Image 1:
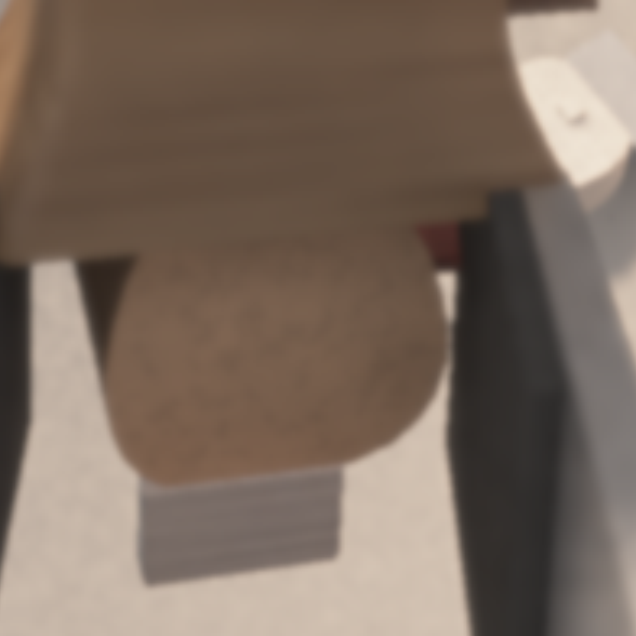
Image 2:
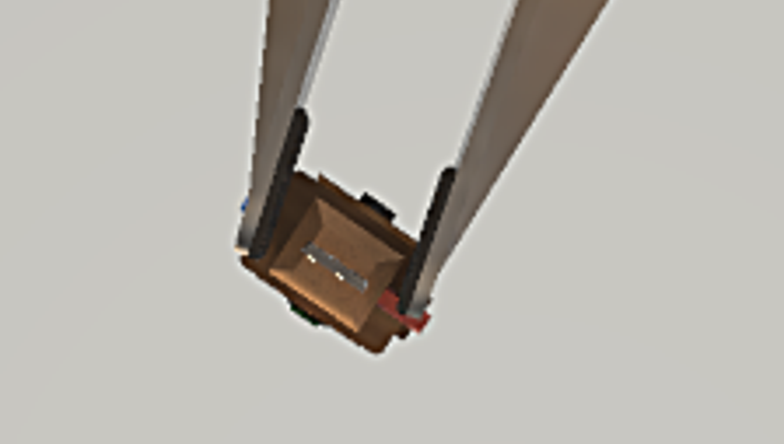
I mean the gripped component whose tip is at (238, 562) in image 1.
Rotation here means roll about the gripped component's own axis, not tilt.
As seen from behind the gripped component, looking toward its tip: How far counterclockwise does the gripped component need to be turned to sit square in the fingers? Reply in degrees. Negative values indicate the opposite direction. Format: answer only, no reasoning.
-14.0
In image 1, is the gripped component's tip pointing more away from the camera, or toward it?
Away
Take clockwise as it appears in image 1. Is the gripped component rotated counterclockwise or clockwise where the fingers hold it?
Counterclockwise
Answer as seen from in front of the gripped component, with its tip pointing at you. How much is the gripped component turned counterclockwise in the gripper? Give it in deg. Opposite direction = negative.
-14.0
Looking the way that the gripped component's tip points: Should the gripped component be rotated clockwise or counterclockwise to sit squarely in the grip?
Clockwise
